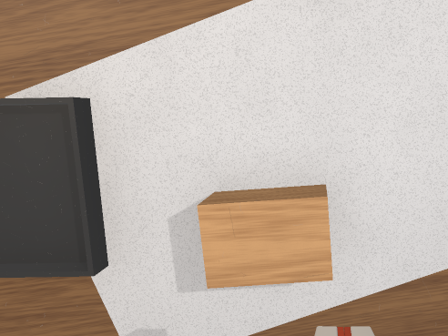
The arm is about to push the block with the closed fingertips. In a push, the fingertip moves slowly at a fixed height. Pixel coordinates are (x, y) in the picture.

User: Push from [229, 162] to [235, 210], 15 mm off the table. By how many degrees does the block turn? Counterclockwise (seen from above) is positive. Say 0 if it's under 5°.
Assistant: 12
